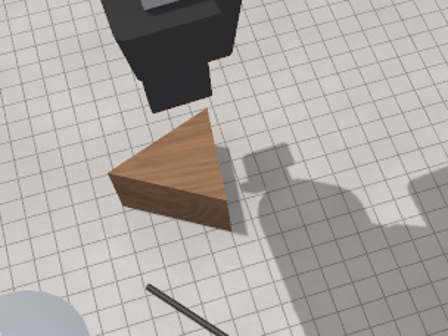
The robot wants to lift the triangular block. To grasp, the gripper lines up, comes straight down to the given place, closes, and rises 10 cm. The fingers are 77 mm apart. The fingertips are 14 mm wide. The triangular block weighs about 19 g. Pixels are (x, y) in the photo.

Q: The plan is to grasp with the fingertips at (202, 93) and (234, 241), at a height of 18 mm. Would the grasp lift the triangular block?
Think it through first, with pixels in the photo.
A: Way in: clear.
The fingers overlap it by 11 mm from their tips.
Width at the pads: 46 mm
Once gripped, the pads press on it head-on.
Weight: about 19 g
Center of mass: (185, 177), 14 mm horizontally from the middle of where it's gripped
The pads can hold that.
Answer: Yes
